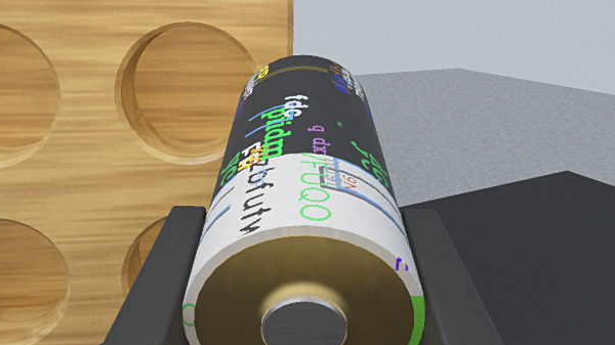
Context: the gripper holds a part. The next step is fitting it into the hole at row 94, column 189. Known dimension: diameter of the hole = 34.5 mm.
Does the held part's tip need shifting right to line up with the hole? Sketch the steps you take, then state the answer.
Leading end at (303, 115), hole at (189, 94)
Gap along the axis ≈ 5.7 mm
Pushed straight in, it lands at (300, 110)
Its miss has a component of 111.2 px right
Scale that way ≈ 3.89 px/mm
Offset = 111.2 / 3.89 = 28.6 mm
Answer: no

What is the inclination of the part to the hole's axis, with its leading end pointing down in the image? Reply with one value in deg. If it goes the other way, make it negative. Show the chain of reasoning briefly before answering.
Leading end at (303, 115)
50 mm back along its center line: (303, 263)
If it were straight, that would be at (339, 192)
The difference has a component of 74.7 px down in the image
At about 6.2 px/mm, that's 74.7 / 6.2 = 12.0 mm
Its tail end leans asin(12.0 / 50) = 14° that way, so its leading end points up in the image
Answer: -14

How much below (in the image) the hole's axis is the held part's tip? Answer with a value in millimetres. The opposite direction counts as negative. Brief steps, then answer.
Leading end at (303, 115), hole at (189, 94)
Gap along the axis ≈ 5.7 mm
Pushed straight in, it lands at (300, 110)
Its miss has a component of 18.8 px down in the image
Scale that way ≈ 3.79 px/mm
Offset = 18.8 / 3.79 = 5.0 mm
Answer: 5.0

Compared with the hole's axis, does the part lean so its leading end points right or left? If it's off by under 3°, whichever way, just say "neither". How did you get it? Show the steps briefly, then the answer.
Leading end at (303, 115)
50 mm back along its center line: (303, 263)
If it were straight, that would be at (339, 192)
The difference has a component of 33.8 px left
At about 6.48 px/mm, that's 33.8 / 6.48 = 5.2 mm
Its tail end leans asin(5.2 / 50) = 6° that way, so its leading end points right
Answer: right
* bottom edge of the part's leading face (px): (303, 171)
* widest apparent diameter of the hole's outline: 138 px
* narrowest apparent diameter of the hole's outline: 132 px
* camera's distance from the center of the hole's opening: 12.8 cm
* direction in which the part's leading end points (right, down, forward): [0.00, -0.36, 0.93]
